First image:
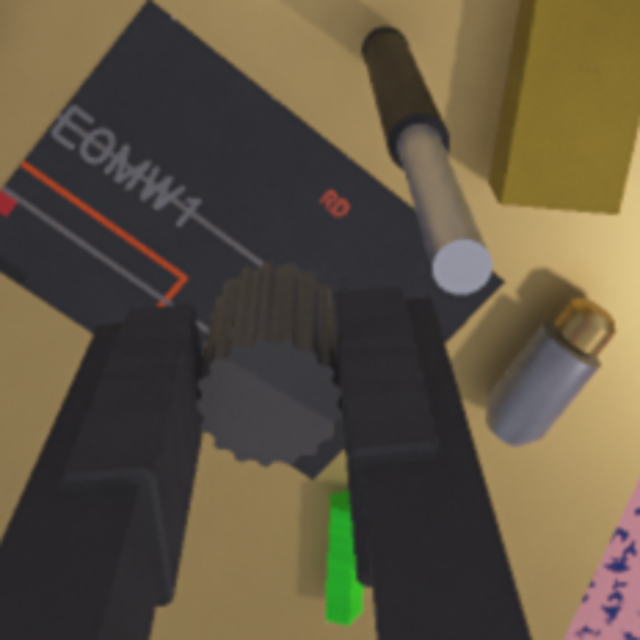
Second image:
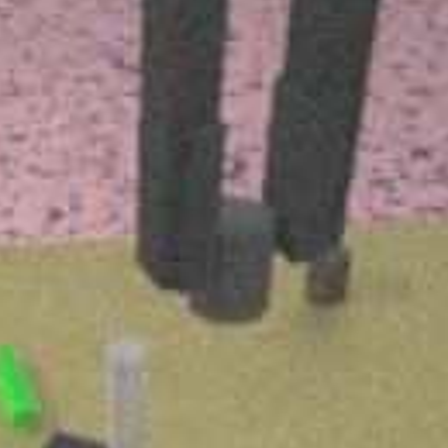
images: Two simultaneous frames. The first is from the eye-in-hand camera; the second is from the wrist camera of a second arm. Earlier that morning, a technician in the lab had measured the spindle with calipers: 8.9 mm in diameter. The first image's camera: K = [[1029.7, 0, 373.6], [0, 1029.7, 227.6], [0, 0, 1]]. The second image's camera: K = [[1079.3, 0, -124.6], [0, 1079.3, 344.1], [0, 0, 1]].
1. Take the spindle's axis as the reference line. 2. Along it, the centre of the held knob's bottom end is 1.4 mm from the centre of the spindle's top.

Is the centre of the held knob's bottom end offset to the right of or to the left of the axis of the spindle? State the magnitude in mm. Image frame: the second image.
22.8 mm right
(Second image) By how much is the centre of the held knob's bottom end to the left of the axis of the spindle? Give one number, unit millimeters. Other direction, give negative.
-22.8
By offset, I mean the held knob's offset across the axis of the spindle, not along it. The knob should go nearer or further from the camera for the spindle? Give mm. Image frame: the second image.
Nearer, 17.9 mm.
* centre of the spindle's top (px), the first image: (462, 267)
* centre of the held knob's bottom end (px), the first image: (275, 319)
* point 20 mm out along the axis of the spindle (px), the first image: (484, 329)
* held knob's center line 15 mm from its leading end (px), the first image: (271, 369)
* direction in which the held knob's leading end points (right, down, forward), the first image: [-0.06, -0.38, 0.93]
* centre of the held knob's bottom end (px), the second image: (228, 303)
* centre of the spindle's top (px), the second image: (127, 349)
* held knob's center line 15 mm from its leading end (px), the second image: (232, 250)
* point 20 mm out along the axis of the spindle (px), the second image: (126, 278)
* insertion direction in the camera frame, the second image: [0.14, 0.80, 0.58]
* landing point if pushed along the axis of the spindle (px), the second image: (227, 308)
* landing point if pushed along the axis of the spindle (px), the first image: (275, 315)
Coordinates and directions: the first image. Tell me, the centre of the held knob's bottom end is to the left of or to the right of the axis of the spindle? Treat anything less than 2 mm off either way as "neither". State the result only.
left
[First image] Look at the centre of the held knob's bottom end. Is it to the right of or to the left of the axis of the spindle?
left
